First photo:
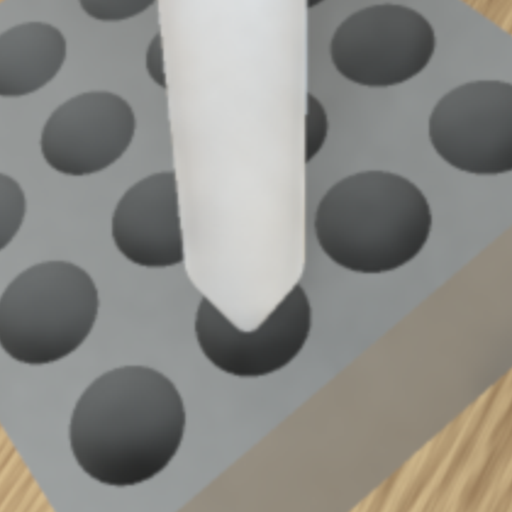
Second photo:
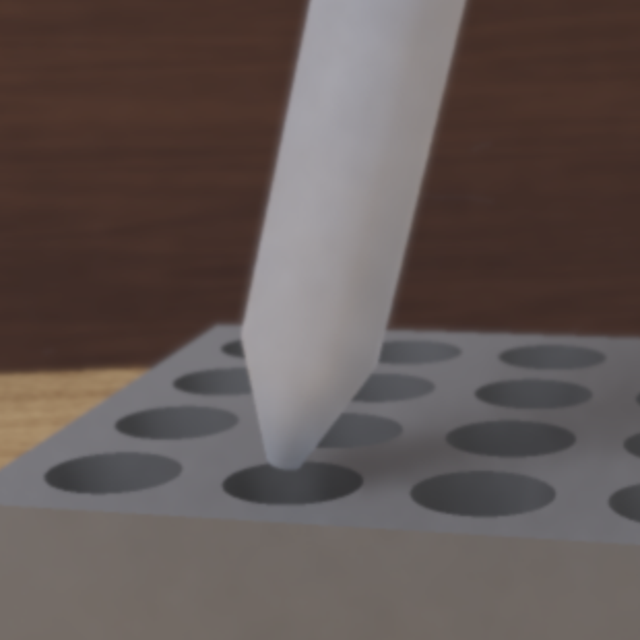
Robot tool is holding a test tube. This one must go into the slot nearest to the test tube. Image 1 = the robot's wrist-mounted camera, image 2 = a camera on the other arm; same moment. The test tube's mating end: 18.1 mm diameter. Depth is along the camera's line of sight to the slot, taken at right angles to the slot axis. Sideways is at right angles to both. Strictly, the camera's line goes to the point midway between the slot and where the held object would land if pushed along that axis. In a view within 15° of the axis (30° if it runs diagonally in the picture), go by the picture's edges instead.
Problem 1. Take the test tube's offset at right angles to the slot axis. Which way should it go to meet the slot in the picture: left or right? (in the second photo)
Right
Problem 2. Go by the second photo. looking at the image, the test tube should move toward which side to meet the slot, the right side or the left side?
the right side
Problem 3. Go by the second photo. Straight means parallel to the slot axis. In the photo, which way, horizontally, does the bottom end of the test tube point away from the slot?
Left
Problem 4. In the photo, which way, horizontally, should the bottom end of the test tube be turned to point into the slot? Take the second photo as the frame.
Right
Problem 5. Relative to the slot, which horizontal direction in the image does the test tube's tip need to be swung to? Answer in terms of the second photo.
Right
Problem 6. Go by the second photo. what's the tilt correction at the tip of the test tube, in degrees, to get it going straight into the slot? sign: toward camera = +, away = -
+4°
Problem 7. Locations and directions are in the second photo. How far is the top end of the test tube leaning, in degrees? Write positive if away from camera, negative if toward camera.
-4°
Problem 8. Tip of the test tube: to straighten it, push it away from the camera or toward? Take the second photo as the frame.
Toward
